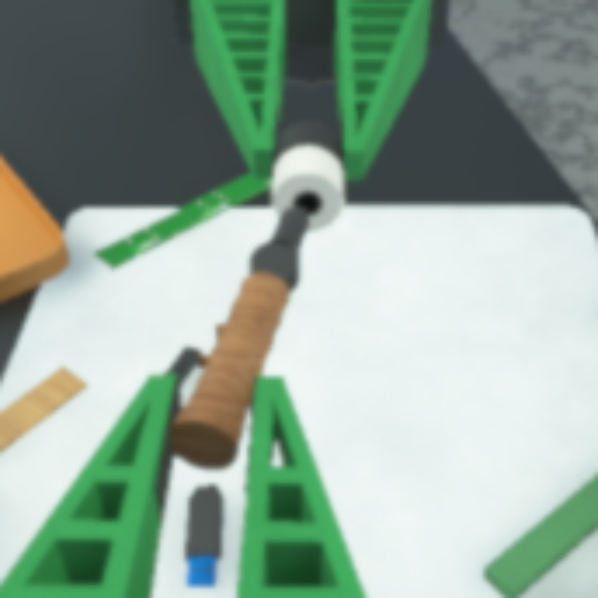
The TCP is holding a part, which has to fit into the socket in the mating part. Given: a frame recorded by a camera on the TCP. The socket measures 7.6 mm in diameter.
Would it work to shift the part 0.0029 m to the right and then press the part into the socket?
Not yet. Tilt the part's tail end 11° to the right, pivoting on its tip. Then make that move, and guide it straight in.
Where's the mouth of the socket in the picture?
(307, 203)
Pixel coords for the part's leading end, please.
(295, 218)
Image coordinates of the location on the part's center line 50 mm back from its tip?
(241, 352)
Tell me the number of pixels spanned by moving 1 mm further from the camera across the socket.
3.4
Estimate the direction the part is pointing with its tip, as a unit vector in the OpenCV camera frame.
[0.20, -0.63, 0.75]
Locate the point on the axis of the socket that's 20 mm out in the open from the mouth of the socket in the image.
(307, 249)
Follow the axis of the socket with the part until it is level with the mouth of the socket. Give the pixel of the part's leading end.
(296, 203)
